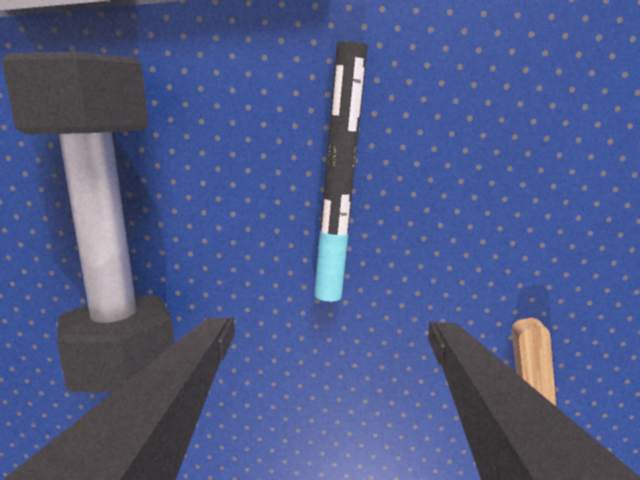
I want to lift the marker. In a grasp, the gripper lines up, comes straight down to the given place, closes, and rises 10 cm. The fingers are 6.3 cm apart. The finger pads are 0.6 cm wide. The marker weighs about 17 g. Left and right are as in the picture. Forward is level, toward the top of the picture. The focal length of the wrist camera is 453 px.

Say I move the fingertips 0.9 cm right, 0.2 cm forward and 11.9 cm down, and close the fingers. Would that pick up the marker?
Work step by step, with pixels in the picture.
Open fingertips: [293, 228] and [403, 230]
Their height above the table: 0.7 cm
Way in: clear.
The fingers overlap it by 0.9 cm from their tips.
Width at the pads: 1.5 cm
Once gripped, the pads press on it head-on.
Weight: about 17 g
Center of mass: [339, 180], 2.9 cm horizontally from the middle of where it's gripped
The pads can hold that.
Answer: Yes
